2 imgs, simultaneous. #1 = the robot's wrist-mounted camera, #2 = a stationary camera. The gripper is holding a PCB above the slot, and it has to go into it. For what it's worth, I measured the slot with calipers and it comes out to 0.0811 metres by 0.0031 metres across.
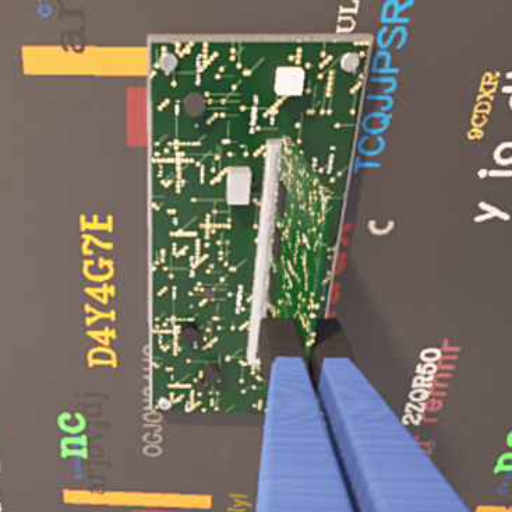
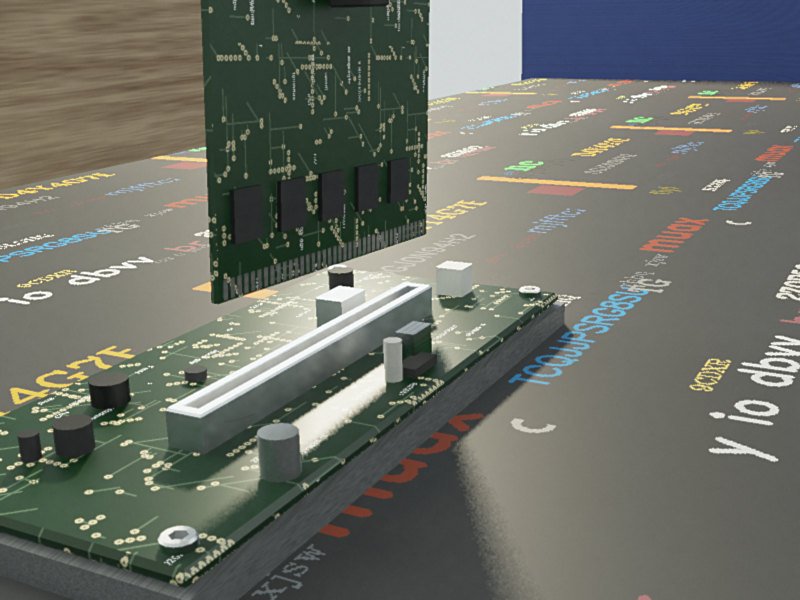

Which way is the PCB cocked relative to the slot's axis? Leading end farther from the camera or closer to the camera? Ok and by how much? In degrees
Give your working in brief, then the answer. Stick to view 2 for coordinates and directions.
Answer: Leading end at (336, 263)
30 mm back along its center line: (335, 115)
If it were straight, that would be at (329, 115)
The difference has a component of 0.7 px farther from the camera
At about 0.55 px/mm, that's 0.7 / 0.55 = 1.3 mm
Its rear end leans asin(1.3 / 30) = 2° that way, so its leading end points closer to the camera
=> closer, 2 degrees
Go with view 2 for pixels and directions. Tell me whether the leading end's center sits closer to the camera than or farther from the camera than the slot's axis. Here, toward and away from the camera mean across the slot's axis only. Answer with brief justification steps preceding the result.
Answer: View 2: leading end at (336, 263), slot at (320, 336)
View 1: leading end at (271, 257), slot at (268, 266)
Let g be the gap along the axis, d the offset away from view 2's camera, and s the offset to the right in view 2
s ≈ 3.8 mm
In view 2 it looks 14.7 mm out along the axis: 0.95 g + 0.31 d = 14.7
In view 1 it looks -2.5 mm out along the axis: 0.46 g - 0.86 d - 0.22 s = -2.5
Solving: g = 12.6 mm, d = 8.7 mm
=> farther
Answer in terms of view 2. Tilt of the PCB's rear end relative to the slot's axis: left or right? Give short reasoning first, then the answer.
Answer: Leading end at (336, 263)
30 mm back along its center line: (335, 115)
If it were straight, that would be at (329, 115)
The difference has a component of 5.8 px right
At about 5.07 px/mm, that's 5.8 / 5.07 = 1.1 mm
Its rear end leans asin(1.1 / 30) = 2° that way, so its leading end points left
=> right
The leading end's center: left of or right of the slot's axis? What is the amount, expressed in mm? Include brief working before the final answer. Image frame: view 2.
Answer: Leading end at (336, 263), slot at (320, 336)
Gap along the axis ≈ 12.6 mm
Pushed straight in, it lands at (338, 322)
Its miss has a component of 18.6 px right
Scale that way ≈ 4.91 px/mm
Offset = 18.6 / 4.91 = 3.8 mm
=> right, 3.8 mm
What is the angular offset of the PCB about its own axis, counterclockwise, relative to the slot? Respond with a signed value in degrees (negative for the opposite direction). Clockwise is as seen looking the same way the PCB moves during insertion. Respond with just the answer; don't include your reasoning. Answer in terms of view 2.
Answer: 0
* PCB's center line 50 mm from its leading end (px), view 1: (297, 329)
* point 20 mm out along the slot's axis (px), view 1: (275, 293)
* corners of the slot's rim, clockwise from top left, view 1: (275, 153), (285, 153), (262, 359), (255, 359)
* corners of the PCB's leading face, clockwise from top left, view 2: (217, 301), (416, 235), (422, 236), (225, 302)
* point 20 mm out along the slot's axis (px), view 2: (316, 238)
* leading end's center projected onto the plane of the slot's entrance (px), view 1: (267, 242)
